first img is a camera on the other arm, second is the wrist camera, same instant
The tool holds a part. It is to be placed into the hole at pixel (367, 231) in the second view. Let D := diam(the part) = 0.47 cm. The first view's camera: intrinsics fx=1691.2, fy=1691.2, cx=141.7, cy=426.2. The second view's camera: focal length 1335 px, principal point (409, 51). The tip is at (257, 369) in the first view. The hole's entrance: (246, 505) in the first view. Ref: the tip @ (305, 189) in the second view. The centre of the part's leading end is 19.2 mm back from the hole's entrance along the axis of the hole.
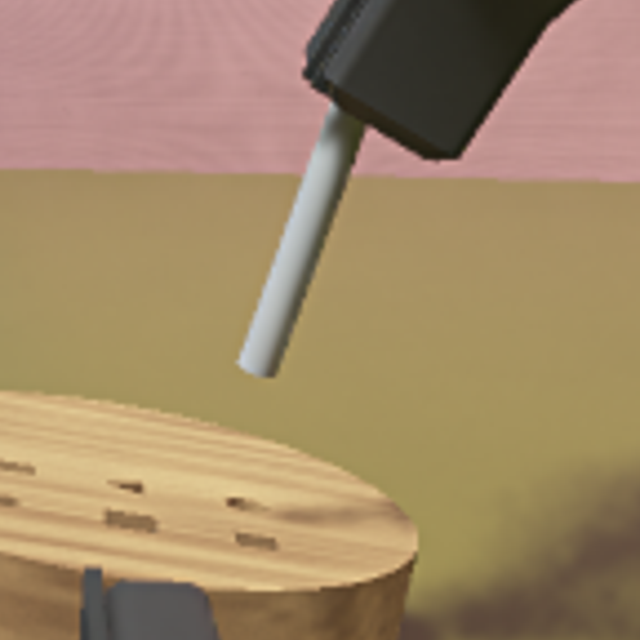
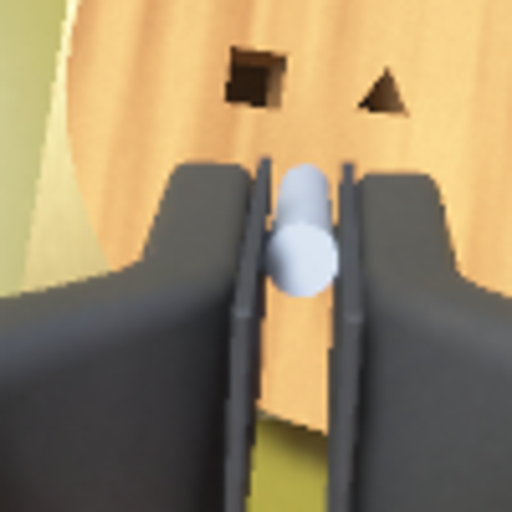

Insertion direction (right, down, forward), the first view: [-0.17, 0.95, 0.24]
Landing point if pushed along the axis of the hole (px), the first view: (226, 525)
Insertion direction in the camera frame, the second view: [-0.21, 0.10, 0.97]
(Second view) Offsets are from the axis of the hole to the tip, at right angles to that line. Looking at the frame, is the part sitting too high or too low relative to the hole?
Too high
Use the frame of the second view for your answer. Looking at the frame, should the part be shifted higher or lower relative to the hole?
Lower
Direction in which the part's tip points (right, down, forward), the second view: [-0.07, -0.01, 1.00]
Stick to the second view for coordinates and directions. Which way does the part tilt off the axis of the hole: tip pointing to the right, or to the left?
Right
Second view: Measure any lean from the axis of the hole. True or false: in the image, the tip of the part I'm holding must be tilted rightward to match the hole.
False
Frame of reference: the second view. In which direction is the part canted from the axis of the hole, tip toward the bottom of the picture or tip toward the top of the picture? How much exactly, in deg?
Up, 6.4°
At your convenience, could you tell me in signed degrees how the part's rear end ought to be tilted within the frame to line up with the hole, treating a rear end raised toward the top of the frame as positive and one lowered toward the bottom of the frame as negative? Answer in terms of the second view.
+6.4°
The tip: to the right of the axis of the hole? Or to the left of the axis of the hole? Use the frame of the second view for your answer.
Left
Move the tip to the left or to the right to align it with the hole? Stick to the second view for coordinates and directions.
Right
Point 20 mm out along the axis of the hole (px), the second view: (406, 237)
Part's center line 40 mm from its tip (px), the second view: (301, 259)
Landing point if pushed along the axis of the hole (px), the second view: (280, 189)
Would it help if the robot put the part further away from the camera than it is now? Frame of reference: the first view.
Yes
